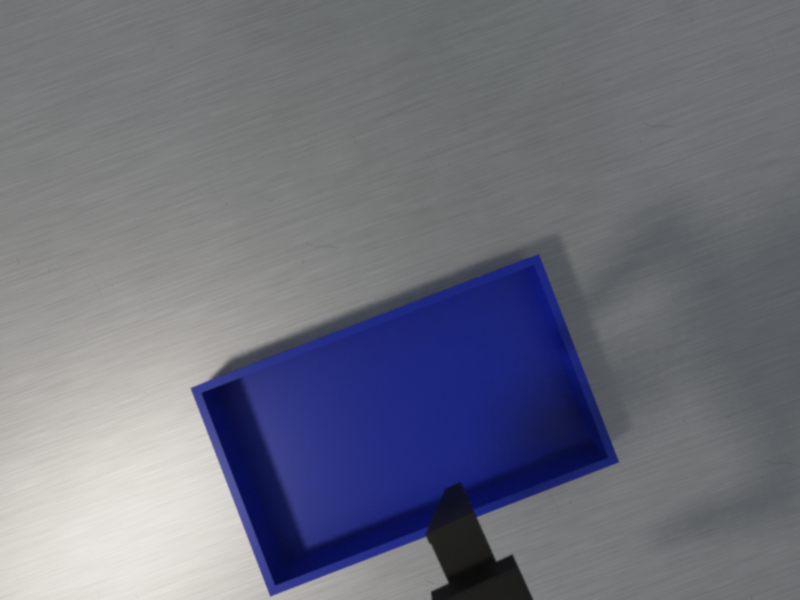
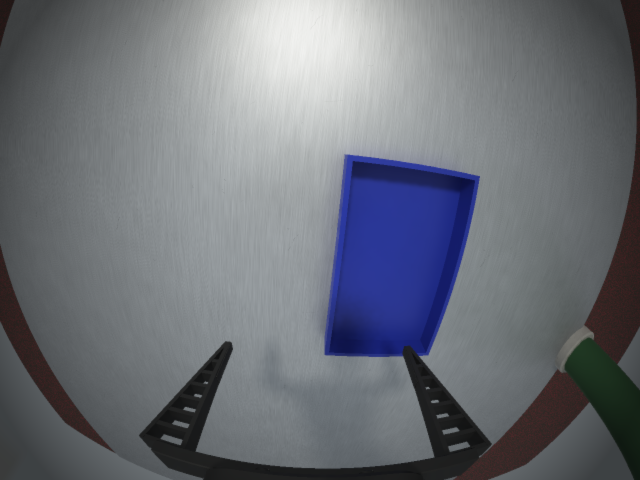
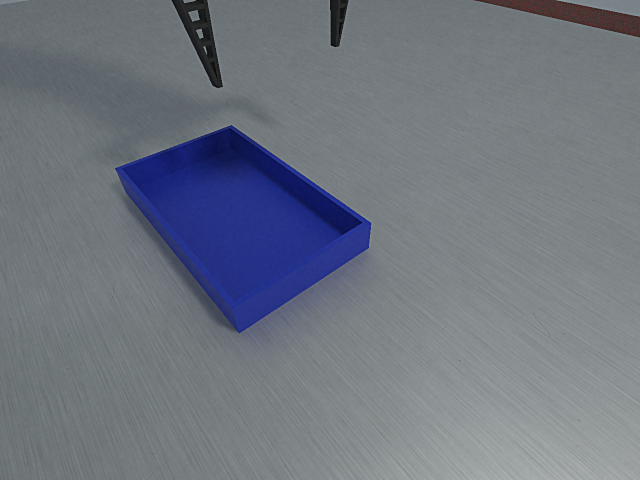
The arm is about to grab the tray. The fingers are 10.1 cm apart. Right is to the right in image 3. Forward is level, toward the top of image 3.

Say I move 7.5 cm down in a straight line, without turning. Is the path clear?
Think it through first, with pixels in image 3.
Path of the gripper's tip: (281, 64) to (289, 157)
Height above the table: 9.5 cm to 1.9 cm
Nothing is in the way.
Answer: Yes
